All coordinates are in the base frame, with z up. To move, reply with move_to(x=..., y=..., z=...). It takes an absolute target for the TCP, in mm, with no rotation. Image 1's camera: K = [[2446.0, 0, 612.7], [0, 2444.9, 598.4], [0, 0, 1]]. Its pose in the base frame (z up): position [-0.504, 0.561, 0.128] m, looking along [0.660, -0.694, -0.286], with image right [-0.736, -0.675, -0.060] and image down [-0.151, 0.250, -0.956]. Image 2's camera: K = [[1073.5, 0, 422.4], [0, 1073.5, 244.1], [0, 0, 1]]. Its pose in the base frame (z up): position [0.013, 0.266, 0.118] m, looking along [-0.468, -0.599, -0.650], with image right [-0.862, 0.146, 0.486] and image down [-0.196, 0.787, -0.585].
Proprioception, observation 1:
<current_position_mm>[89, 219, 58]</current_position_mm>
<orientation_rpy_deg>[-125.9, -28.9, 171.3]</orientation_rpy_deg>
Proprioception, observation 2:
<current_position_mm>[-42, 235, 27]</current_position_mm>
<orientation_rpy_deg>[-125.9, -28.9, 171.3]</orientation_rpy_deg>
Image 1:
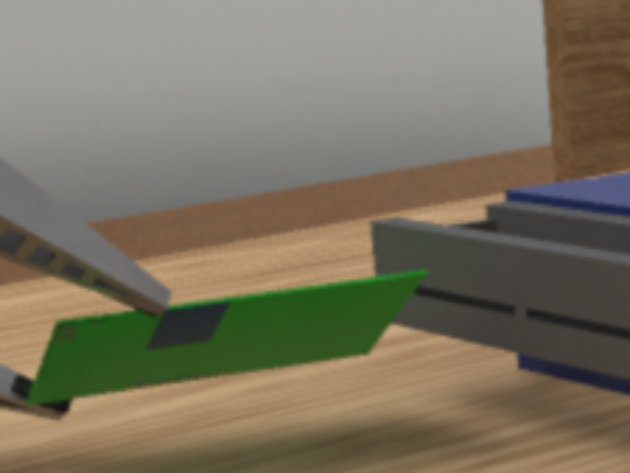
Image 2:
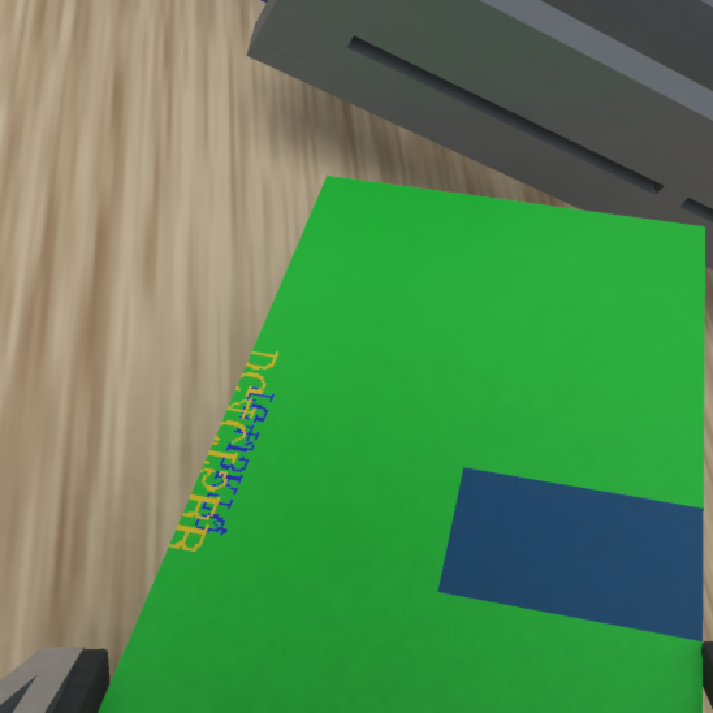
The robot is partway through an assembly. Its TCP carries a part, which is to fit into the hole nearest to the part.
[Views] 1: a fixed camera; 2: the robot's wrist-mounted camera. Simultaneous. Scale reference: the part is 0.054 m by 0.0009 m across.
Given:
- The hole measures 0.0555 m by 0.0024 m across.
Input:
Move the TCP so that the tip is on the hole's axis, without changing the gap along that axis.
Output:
move_to(x=-42, y=235, z=28)
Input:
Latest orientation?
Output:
[-125.9, -28.9, 171.3]
